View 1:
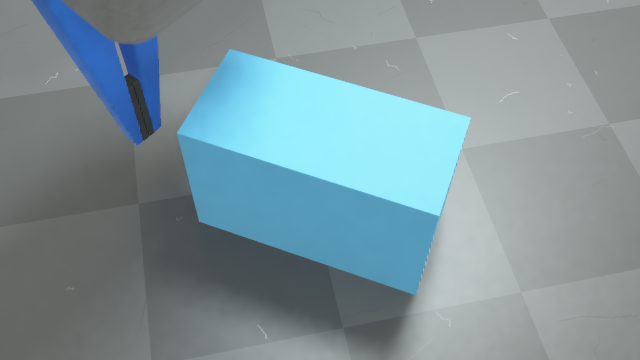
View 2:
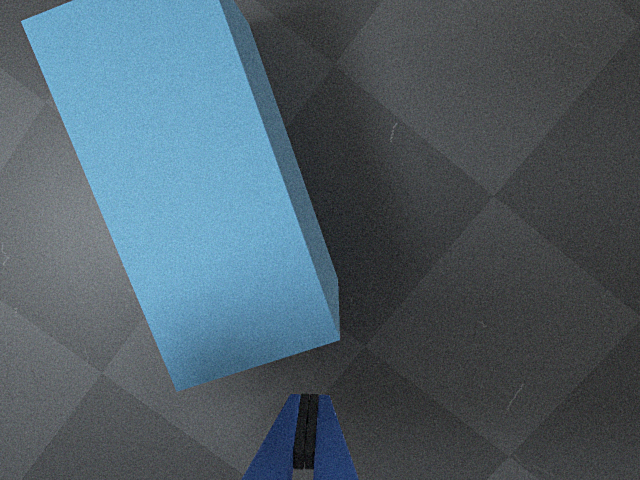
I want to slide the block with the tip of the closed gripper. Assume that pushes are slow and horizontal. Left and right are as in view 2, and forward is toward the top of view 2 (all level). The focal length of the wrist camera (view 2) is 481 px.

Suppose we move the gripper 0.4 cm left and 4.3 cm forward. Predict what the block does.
It slides, and turns counterclockwise by about 5° (seen from above).
